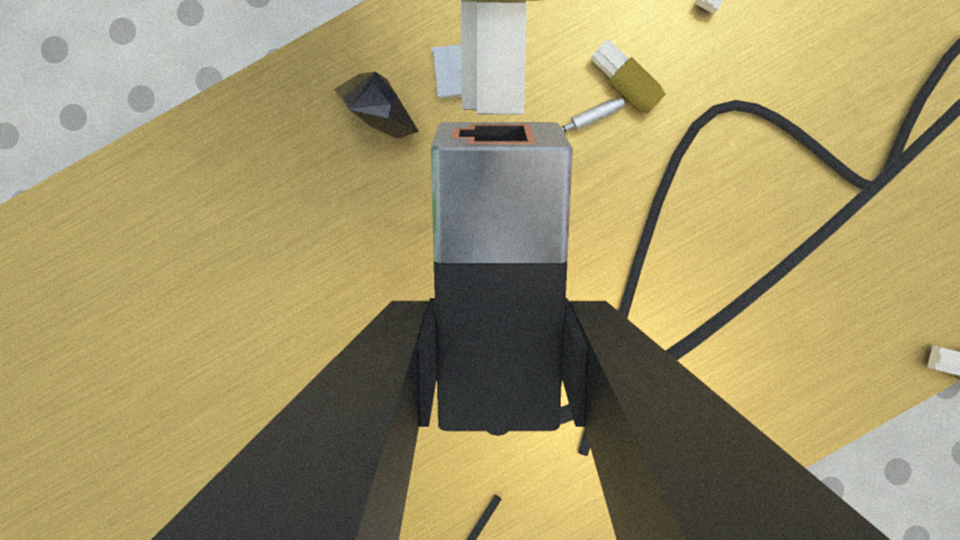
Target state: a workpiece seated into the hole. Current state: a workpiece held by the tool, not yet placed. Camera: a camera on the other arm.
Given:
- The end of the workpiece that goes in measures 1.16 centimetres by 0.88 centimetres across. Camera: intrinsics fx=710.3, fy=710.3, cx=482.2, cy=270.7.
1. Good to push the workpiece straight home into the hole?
No. Shift the workpiece 6 mm nearer to the camera. Then slide it straight in.
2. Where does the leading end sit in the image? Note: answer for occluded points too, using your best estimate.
(499, 107)
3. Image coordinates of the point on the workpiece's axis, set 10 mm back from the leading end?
(500, 36)
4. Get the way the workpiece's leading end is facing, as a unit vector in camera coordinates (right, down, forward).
[0.00, 0.92, 0.40]
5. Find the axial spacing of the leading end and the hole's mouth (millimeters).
3 mm
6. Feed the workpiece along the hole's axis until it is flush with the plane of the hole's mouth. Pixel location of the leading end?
(499, 126)
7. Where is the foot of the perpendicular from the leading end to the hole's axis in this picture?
(500, 113)
